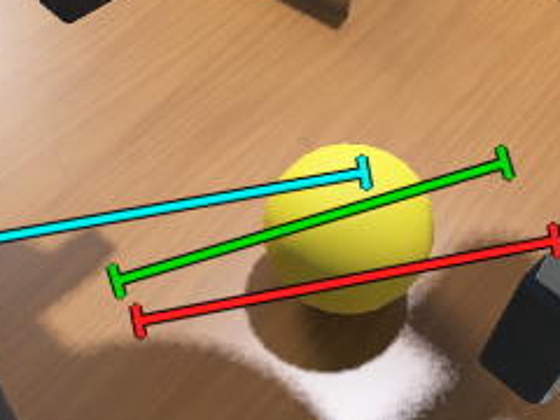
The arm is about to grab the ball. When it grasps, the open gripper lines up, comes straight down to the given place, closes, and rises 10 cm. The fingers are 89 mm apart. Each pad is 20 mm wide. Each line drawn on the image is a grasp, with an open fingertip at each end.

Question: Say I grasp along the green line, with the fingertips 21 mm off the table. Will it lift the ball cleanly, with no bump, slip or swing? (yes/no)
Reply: yes
